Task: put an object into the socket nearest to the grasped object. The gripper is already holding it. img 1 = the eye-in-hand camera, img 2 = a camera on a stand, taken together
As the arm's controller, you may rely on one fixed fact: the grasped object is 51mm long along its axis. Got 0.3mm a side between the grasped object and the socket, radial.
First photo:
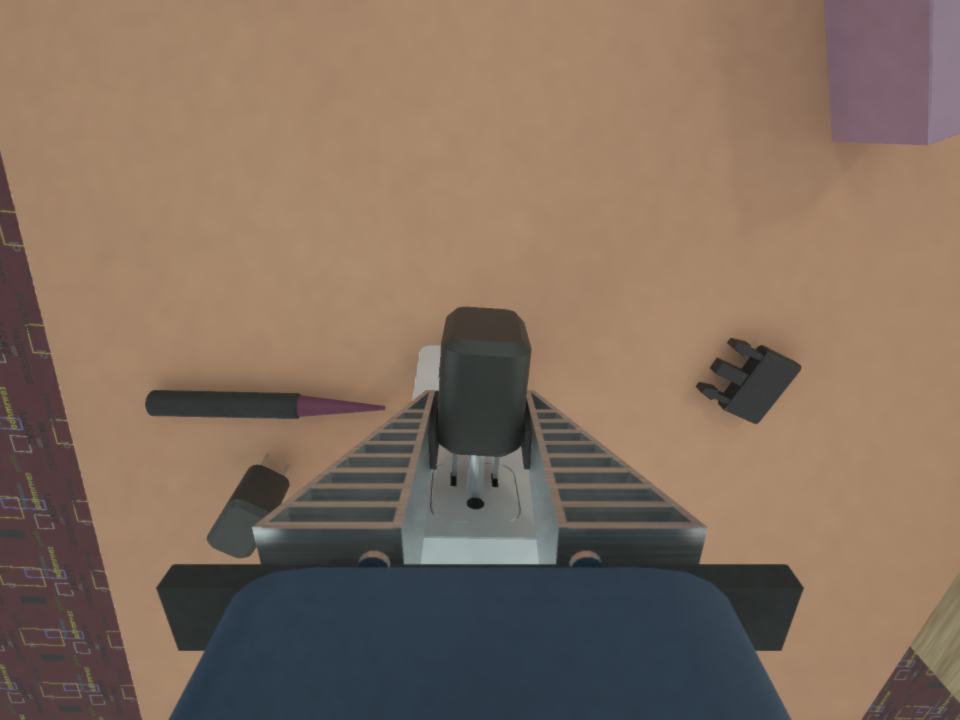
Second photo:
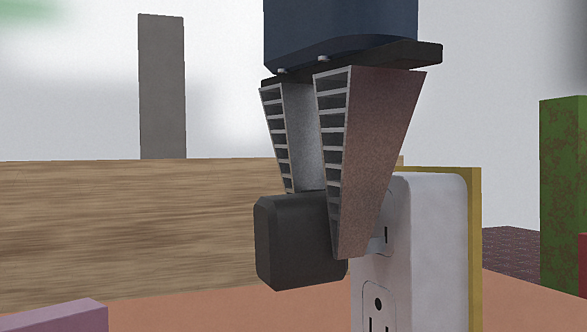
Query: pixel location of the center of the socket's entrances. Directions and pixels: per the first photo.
(474, 490)

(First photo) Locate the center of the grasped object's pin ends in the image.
(474, 482)

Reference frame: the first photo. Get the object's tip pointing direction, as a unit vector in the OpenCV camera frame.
[-0.07, 0.93, 0.37]

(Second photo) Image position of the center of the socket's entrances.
(377, 220)

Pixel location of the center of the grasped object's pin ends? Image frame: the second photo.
(376, 228)

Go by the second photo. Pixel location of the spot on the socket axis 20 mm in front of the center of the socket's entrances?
(335, 223)

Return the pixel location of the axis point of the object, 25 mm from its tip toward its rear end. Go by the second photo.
(323, 235)

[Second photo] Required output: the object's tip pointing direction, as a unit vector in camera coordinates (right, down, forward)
[0.92, -0.06, 0.38]

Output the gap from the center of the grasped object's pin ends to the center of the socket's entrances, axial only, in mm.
0.5

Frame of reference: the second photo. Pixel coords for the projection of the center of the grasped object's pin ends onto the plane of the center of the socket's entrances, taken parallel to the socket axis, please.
(377, 228)

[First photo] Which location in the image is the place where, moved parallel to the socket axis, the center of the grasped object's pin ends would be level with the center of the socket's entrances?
(474, 483)

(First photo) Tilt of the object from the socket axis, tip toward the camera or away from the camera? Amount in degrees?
2° toward

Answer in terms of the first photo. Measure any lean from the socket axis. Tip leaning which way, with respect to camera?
Toward the camera.

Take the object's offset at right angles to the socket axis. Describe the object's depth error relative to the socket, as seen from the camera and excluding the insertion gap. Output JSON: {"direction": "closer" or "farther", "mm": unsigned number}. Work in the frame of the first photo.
{"direction": "farther", "mm": 3.3}

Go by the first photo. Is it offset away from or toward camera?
Away

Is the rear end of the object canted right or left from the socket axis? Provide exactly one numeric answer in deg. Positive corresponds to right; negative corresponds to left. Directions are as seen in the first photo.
0

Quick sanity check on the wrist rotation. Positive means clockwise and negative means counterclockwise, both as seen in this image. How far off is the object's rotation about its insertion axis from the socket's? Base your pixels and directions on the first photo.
3°

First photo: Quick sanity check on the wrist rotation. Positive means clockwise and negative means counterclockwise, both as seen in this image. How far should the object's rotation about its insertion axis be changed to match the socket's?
-3°
